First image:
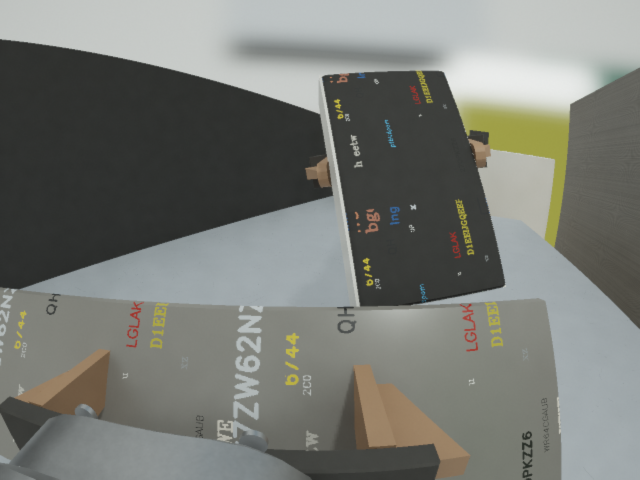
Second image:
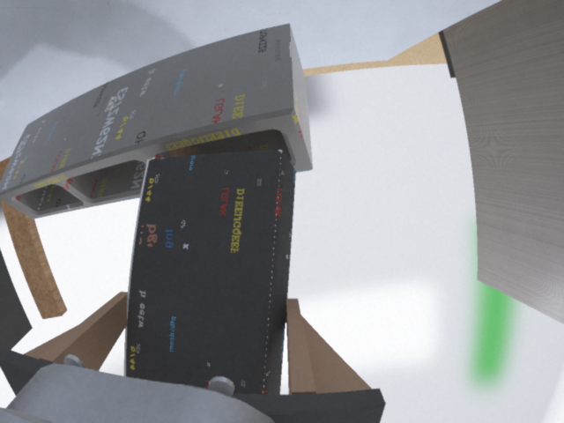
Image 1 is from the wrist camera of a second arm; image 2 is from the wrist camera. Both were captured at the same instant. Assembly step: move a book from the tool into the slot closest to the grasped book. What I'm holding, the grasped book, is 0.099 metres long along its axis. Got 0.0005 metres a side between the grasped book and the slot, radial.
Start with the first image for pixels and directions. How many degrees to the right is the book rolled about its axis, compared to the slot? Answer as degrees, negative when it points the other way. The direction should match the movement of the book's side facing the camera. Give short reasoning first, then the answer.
Across its tip, its midline runs from [355, 314] to [494, 289]
Matched to the slot, that would run from [355, 314] to [494, 289]
So it's rolled about 0°
Answer: 0
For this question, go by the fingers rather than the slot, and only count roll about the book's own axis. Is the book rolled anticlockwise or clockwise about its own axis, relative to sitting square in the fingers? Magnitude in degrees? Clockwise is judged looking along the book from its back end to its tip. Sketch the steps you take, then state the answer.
Across its tip, its midline runs from [355, 314] to [494, 289]
Square in the fingers, that would run from [355, 314] to [501, 287]
So it's rolled about 15° anticlockwise
Answer: 15 deg anticlockwise
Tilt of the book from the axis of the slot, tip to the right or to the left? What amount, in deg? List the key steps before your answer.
Tip at [429, 302]
50 mm back along its center line: [405, 179]
If it were straight, that would be at [414, 191]
The difference has a component of 7.1 px to the left
At about 2.33 px/mm, that's 7.1 / 2.33 = 3.0 mm
Its back end leans asin(3.0 / 50) = 3° that way, so its tip points to the right
Answer: 3 deg right
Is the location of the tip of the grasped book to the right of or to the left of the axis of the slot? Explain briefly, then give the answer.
Tip at [429, 302], slot at [427, 317]
Gap along the axis ≈ 7.7 mm
Pushed straight in, it lands at [431, 321]
Its miss has a component of 3.7 px to the right
Scale that way ≈ 2.73 px/mm
Offset = 3.7 / 2.73 = 1.4 mm
Answer: Right
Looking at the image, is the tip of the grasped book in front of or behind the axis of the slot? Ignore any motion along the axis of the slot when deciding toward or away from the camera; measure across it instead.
Behind
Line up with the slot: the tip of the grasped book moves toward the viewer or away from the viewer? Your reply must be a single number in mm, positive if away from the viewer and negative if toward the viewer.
-8.4
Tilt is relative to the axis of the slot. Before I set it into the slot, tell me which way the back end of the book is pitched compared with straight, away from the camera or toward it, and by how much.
Toward the camera by 14°
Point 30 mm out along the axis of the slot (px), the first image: [419, 240]
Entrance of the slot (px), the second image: [220, 161]
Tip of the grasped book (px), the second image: [219, 164]
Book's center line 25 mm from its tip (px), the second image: [211, 226]
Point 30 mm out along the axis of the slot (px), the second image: [213, 224]
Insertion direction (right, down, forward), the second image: [-0.01, -0.89, 0.45]
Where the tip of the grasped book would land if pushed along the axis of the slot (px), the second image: [221, 149]
